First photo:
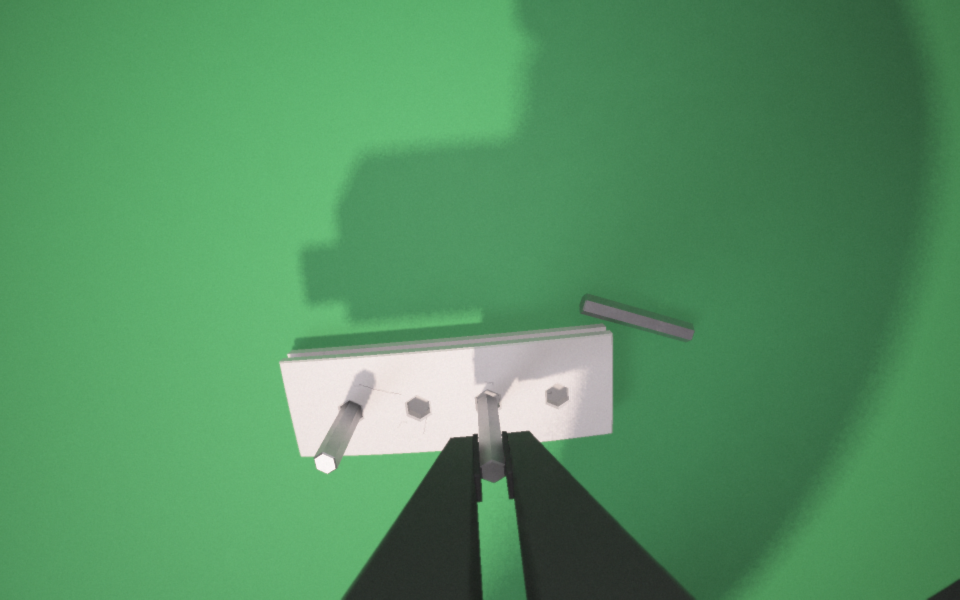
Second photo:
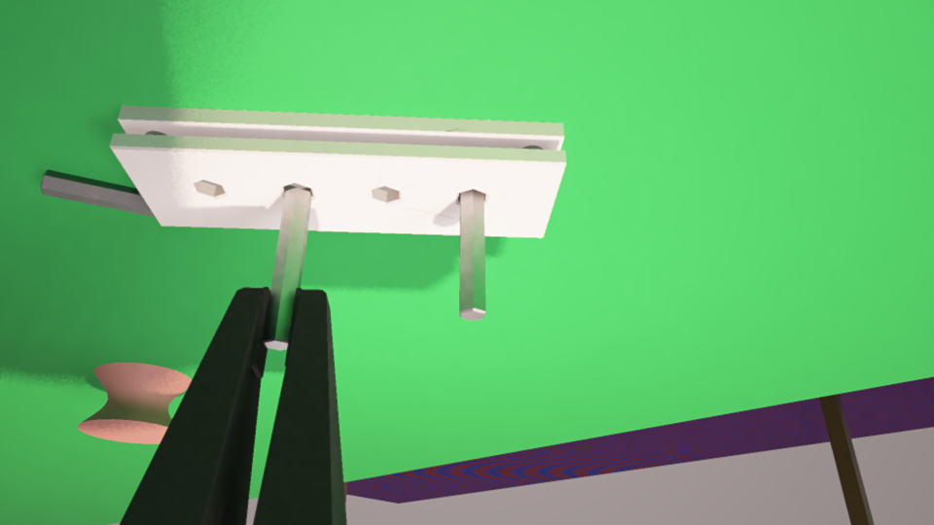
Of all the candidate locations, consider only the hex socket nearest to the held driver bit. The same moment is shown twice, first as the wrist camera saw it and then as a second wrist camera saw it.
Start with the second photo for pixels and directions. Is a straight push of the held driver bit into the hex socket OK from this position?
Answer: Yes. It's lined up and straight, so push it straight in.
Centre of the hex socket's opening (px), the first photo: [488, 402]
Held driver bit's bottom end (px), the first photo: [487, 403]
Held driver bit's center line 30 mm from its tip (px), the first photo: [492, 466]
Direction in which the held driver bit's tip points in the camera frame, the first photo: [-0.02, -0.21, 0.98]
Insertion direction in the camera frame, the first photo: [-0.02, -0.21, 0.98]
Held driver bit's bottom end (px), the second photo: [299, 193]
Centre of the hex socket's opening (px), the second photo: [297, 193]
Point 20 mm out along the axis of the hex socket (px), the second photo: [284, 283]
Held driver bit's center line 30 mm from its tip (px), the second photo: [279, 334]
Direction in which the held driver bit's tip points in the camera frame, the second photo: [0.00, -0.88, 0.47]
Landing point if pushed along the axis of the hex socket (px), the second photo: [299, 193]
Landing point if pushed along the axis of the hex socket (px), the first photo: [487, 403]
